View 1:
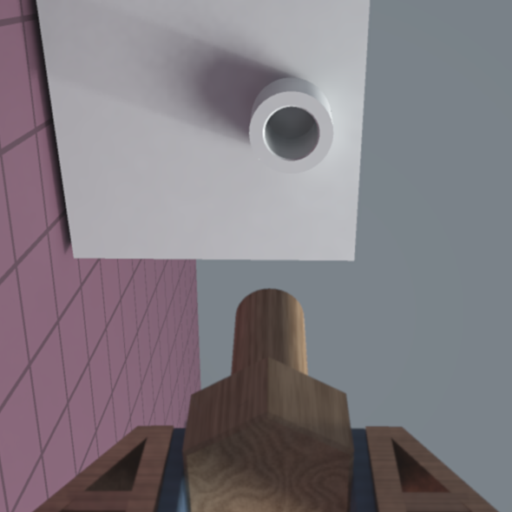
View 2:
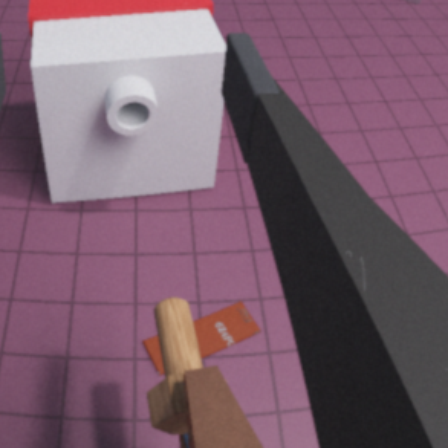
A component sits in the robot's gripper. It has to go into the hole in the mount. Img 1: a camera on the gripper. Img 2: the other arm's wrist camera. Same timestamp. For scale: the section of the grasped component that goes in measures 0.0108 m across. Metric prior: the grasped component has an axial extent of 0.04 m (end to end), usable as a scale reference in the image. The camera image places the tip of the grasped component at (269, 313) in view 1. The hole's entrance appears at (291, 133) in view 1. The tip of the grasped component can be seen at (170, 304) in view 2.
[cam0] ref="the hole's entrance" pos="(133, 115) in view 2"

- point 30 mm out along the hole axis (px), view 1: (291, 176)
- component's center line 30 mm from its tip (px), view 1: (269, 435)
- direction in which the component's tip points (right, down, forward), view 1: [-0.01, -0.51, 0.86]
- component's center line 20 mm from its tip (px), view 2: (181, 360)
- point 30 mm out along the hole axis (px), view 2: (142, 166)
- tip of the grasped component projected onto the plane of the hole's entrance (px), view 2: (135, 122)
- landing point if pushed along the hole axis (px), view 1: (277, 136)
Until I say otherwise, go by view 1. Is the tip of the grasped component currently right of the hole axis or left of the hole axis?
left
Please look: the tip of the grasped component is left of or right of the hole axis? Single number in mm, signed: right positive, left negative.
-3.6
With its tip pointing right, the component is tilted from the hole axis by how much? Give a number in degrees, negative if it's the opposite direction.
-1.1
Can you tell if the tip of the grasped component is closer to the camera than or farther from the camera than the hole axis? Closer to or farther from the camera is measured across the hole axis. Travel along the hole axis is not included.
farther
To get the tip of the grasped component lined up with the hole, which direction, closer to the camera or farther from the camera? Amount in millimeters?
closer, 0.9 mm
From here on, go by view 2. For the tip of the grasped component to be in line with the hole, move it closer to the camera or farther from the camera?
closer
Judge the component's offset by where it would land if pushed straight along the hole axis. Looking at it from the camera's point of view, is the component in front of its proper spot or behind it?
behind
